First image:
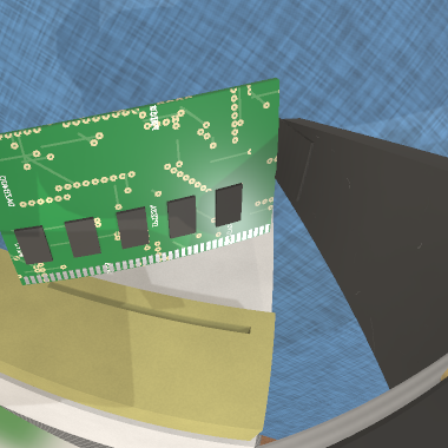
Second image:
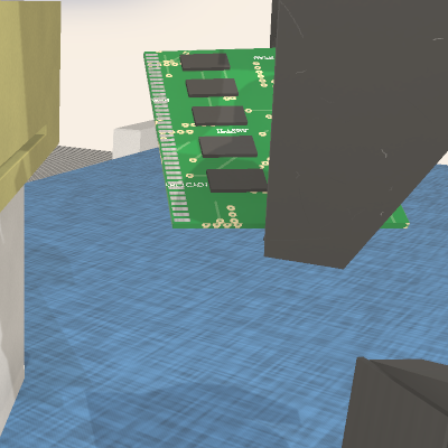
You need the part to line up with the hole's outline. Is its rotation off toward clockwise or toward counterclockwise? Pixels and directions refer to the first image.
It's off toward counterclockwise.
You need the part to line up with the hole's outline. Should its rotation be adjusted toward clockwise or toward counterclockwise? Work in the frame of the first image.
It should be adjusted toward clockwise.
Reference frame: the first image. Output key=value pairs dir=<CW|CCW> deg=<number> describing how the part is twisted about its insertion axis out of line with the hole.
dir=CCW deg=25.6
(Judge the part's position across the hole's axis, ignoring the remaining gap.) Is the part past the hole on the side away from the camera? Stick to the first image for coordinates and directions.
No
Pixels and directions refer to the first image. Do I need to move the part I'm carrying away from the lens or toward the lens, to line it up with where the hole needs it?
I need to move it away from the lens.
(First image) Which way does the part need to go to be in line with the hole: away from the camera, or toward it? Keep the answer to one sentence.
It needs to go away from the camera.
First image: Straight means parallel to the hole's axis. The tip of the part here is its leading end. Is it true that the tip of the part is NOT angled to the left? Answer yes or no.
yes
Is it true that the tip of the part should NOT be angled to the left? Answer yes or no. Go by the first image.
no
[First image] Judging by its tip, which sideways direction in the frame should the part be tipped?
Left
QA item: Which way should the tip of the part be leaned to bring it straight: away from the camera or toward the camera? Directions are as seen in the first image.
The tip should be leaned 1.6° away from the camera.
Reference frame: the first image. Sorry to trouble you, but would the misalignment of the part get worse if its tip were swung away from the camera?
No
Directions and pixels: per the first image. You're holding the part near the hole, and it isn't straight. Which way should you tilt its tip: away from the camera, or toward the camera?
away
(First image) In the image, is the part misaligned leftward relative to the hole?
Yes
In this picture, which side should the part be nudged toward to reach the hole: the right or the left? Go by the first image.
It should be nudged toward the right.
